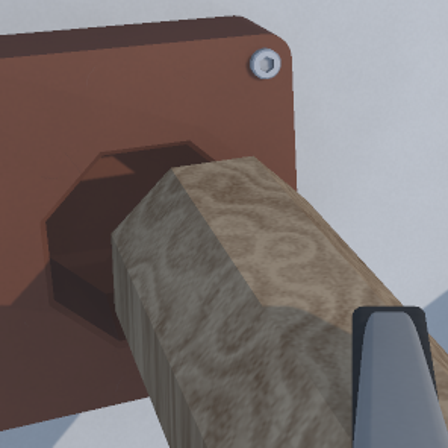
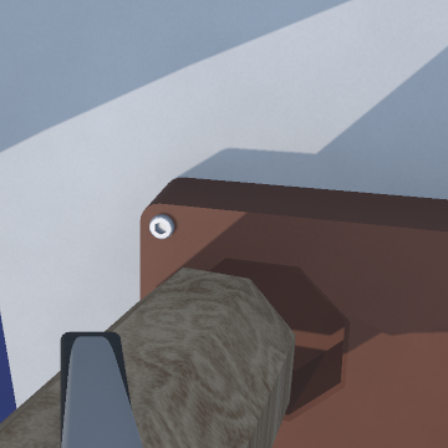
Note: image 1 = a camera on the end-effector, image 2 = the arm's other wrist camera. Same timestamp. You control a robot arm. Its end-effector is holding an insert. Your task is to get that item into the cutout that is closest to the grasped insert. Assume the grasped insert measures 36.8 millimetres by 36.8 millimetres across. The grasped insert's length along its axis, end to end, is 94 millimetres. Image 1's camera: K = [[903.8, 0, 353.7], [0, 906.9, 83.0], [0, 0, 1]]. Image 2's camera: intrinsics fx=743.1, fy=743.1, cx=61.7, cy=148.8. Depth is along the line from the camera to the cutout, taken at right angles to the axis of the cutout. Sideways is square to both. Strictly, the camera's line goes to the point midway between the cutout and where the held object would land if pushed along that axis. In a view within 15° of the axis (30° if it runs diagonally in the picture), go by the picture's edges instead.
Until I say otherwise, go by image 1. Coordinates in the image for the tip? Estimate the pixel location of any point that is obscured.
(213, 253)
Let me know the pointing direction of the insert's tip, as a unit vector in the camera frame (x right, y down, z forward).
[-0.43, -0.31, 0.85]
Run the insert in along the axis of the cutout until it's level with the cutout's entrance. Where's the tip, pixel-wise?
(204, 237)
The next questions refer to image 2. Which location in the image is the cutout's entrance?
(258, 340)
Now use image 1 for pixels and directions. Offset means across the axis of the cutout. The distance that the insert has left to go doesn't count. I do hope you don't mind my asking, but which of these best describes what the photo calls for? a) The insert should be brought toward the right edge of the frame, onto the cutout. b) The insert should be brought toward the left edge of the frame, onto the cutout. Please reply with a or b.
b
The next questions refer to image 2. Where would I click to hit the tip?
(210, 349)
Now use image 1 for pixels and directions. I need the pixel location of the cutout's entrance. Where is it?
(153, 245)
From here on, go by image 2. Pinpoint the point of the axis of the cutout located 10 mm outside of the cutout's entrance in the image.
(252, 361)
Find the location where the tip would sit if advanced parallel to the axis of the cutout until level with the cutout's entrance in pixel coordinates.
(216, 333)
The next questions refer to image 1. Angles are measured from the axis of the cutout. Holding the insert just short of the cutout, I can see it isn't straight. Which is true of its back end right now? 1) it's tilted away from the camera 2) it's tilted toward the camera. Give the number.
1
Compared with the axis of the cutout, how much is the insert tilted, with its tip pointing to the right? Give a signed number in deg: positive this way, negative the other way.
-1
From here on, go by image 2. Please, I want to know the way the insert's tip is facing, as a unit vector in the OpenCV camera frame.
[0.43, -0.12, 0.89]
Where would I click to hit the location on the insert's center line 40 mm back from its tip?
(154, 428)
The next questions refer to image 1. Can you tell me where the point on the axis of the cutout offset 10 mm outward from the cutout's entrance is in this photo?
(163, 266)
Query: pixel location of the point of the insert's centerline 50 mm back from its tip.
(322, 424)
